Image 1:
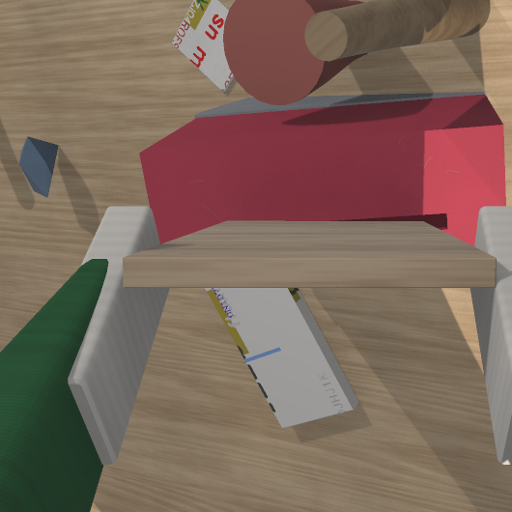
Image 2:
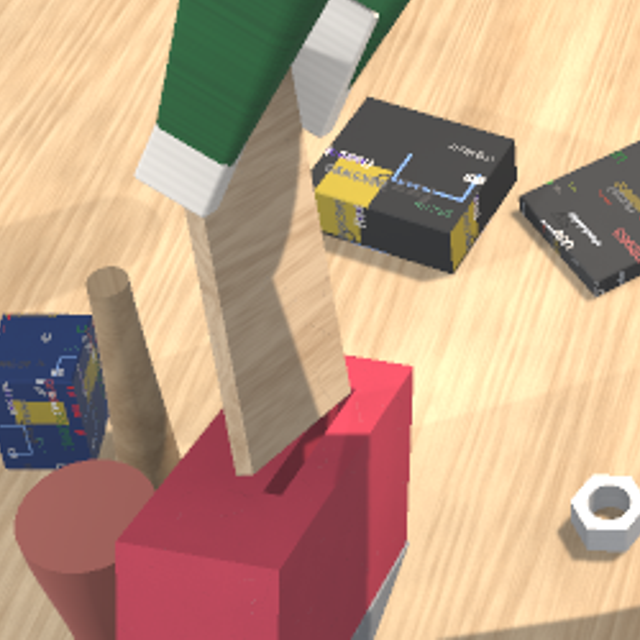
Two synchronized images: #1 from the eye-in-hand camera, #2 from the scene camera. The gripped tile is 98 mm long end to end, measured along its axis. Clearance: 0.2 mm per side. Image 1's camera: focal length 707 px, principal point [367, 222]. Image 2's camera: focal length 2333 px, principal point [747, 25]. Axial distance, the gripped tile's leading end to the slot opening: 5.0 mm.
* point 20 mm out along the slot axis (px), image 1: [343, 251]
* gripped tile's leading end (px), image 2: [296, 432]
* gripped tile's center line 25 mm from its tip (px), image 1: [323, 235]
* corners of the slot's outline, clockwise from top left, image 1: [254, 226], [446, 213], [447, 229], [257, 241]
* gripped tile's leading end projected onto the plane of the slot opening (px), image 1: [327, 223]
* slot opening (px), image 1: [350, 227]
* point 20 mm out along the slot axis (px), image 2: [313, 370]
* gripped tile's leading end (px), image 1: [325, 229]
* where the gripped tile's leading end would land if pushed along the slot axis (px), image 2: [295, 449]
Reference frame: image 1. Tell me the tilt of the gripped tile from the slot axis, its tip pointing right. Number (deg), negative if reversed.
-1
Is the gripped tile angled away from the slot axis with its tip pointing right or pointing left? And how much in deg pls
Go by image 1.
1° left
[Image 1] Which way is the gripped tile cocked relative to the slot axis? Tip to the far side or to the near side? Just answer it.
far side
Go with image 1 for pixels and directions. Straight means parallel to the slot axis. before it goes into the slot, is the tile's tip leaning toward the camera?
no
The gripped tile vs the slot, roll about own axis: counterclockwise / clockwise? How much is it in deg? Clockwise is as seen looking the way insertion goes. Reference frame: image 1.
5° clockwise
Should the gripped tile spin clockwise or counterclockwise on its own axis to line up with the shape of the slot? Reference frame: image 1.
counterclockwise
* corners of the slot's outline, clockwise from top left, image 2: [338, 385], [356, 388], [281, 495], [262, 492]
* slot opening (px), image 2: [311, 438]
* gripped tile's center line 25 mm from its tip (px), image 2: [278, 340]
